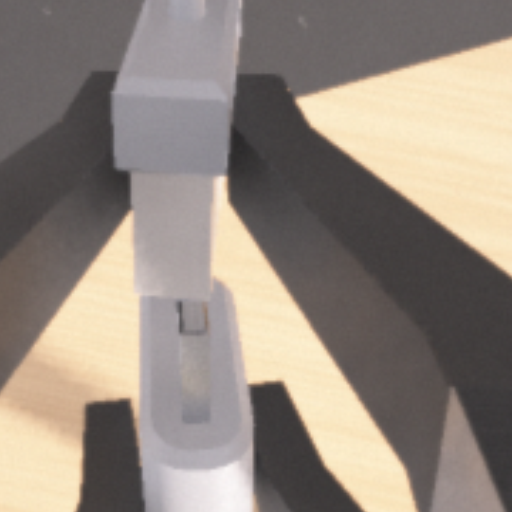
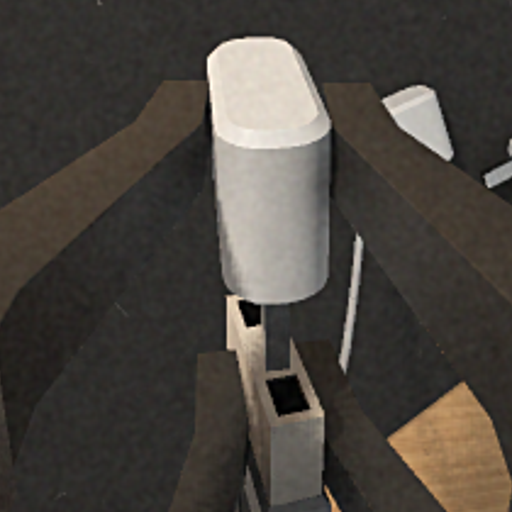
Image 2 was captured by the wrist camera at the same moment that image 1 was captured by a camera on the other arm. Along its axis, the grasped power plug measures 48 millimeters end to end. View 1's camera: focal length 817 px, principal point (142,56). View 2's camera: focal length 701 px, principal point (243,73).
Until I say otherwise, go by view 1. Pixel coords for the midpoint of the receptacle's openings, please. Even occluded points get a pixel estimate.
(185,213)
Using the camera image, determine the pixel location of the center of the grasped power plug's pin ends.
(188,261)
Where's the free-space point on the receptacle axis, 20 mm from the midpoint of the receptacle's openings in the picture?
(185,315)
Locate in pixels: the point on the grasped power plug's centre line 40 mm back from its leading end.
(193,444)
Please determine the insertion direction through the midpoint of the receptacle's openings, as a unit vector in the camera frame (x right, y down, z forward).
[-0.02, -0.89, -0.46]
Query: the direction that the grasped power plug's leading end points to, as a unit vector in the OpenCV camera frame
[-0.05, -0.89, -0.45]
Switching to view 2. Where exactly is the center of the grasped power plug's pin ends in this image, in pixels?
(268,313)
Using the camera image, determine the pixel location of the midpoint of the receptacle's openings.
(270,349)
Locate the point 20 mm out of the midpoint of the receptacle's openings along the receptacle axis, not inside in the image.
(270,262)
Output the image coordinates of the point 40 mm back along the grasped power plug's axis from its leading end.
(263,120)
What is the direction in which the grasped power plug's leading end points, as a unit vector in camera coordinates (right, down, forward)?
[0.03, 0.92, 0.39]
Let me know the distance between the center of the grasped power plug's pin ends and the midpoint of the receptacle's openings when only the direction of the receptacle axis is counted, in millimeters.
8.9 mm
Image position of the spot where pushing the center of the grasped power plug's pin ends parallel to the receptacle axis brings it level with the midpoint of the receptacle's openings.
(267,350)
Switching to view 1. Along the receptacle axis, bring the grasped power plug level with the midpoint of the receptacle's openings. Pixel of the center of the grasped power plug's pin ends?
(188,213)
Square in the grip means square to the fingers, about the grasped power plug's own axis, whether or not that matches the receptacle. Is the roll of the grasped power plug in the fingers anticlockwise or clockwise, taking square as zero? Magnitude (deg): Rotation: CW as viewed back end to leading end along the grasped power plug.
Anticlockwise, 7°
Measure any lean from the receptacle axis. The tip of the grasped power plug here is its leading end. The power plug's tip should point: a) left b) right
b
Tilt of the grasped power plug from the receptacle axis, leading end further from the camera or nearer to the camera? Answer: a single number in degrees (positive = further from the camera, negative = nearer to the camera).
+1
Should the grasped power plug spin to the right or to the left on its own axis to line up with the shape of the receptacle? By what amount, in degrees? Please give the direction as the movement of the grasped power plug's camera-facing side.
Left, 9°
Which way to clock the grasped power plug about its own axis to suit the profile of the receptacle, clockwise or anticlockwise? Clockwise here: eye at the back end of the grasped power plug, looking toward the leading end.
Anticlockwise
